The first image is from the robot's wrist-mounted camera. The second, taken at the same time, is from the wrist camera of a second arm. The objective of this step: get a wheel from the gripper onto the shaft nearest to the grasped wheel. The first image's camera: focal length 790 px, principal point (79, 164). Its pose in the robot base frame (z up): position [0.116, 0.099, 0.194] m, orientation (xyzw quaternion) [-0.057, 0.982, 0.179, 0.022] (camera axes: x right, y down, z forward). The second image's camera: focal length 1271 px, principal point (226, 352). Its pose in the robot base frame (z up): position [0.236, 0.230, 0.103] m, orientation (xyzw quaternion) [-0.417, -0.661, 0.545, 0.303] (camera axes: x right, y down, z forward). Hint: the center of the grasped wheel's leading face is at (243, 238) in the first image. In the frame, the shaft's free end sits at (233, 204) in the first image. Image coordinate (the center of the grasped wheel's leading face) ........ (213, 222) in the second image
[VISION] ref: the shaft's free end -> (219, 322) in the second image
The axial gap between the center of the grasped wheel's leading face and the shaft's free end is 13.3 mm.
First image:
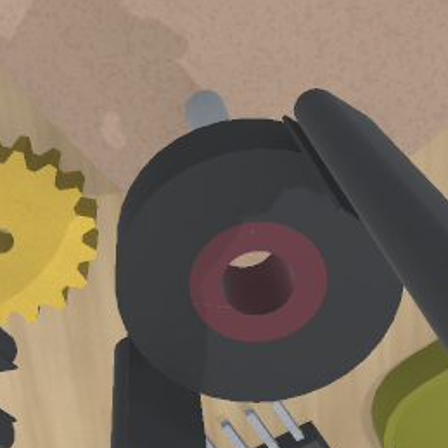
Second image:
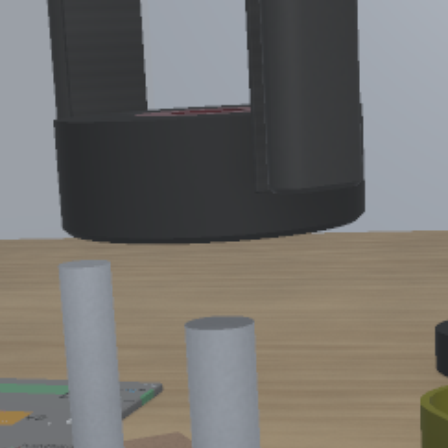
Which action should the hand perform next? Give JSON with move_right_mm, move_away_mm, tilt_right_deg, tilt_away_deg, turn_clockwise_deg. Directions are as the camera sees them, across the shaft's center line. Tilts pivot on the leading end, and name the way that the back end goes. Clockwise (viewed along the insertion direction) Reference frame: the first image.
{"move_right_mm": 0.0, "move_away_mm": 0.0, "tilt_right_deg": 0, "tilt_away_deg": 0, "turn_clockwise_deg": 0}
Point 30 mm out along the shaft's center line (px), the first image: (260, 292)
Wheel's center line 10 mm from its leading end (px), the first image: (253, 269)
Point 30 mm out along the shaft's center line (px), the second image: (206, 91)
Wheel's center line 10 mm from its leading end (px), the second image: (209, 145)
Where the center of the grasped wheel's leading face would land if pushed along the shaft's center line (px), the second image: (219, 322)
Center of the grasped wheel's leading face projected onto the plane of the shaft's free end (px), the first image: (233, 204)
